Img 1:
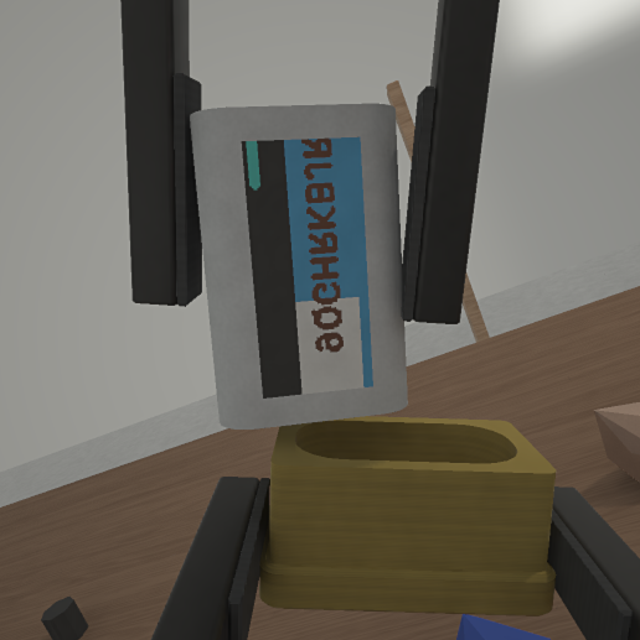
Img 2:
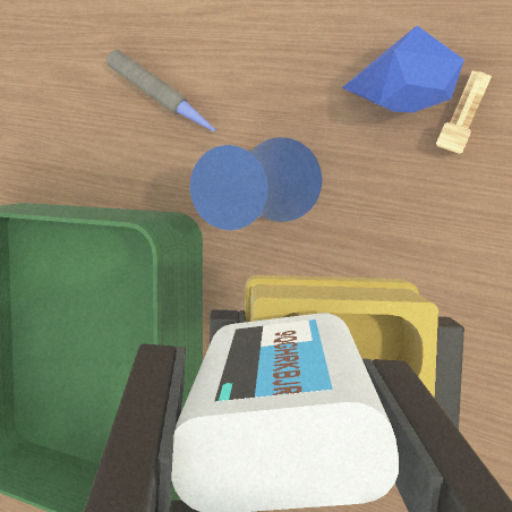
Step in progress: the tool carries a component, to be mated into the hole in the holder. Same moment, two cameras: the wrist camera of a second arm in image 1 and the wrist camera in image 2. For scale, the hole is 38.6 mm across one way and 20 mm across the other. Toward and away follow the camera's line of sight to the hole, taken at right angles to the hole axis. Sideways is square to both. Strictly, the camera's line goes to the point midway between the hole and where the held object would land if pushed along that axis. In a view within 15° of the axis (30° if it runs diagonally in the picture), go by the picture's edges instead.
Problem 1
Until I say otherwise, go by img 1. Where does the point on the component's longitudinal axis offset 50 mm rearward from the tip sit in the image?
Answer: (293, 118)
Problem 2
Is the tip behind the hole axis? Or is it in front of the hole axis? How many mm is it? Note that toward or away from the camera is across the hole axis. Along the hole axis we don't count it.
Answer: Behind, 1 mm
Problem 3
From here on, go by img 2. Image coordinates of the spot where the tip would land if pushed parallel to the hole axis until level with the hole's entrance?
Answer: (278, 343)
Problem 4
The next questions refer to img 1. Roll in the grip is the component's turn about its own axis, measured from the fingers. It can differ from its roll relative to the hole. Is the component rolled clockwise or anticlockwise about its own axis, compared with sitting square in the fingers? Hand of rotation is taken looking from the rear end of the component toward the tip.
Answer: Anticlockwise
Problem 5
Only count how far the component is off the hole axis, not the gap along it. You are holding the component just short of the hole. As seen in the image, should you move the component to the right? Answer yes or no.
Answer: Yes
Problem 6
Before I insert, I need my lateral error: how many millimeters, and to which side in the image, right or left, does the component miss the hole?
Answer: 16 mm, left
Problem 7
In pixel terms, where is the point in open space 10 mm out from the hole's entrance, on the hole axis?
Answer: (407, 385)
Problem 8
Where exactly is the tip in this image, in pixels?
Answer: (314, 408)
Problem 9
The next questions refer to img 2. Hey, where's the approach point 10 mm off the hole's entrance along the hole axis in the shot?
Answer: (353, 367)
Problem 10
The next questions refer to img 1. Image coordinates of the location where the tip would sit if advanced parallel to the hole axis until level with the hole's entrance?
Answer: (313, 433)
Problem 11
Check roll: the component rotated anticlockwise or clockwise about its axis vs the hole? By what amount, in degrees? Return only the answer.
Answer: Anticlockwise, 10°
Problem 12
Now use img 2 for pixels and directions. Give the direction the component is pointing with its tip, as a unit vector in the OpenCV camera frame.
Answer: [0.14, -0.05, 0.99]
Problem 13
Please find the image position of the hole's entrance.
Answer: (343, 353)
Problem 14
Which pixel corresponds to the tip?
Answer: (280, 349)
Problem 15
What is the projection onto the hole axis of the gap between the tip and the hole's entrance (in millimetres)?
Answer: 5 mm
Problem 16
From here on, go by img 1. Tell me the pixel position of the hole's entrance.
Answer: (404, 440)
